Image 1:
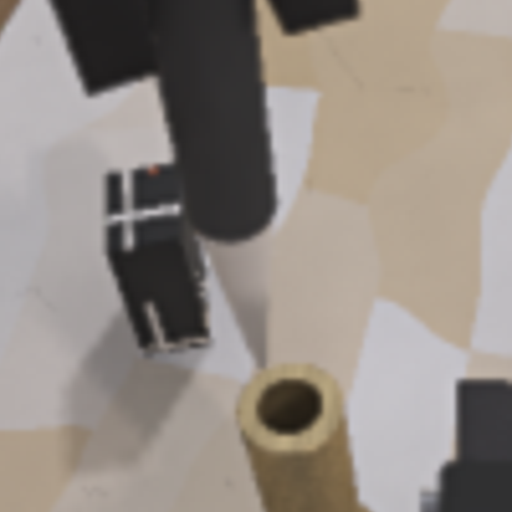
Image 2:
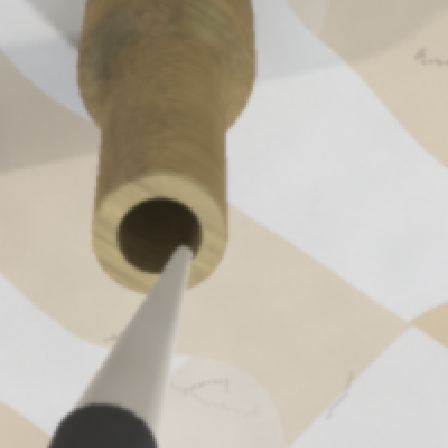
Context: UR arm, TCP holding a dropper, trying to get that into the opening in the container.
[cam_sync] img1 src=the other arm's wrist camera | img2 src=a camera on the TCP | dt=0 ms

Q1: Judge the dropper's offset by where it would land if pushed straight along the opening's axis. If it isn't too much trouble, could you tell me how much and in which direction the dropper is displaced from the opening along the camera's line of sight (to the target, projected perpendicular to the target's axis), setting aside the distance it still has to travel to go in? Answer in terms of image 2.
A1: 2 mm toward the camera
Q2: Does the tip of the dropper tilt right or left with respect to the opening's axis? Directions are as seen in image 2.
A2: Right
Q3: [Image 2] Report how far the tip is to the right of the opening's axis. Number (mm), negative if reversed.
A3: +3
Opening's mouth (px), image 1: (289, 406)
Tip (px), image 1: (261, 364)
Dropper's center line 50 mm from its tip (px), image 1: (230, 192)
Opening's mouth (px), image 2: (159, 236)
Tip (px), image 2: (183, 254)
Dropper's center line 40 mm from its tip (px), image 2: (119, 415)
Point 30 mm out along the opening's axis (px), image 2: (155, 350)
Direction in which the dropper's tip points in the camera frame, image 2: [0.29, -0.58, 0.76]
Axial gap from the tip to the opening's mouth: 10 mm
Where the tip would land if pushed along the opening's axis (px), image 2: (184, 219)
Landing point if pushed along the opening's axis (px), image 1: (269, 397)
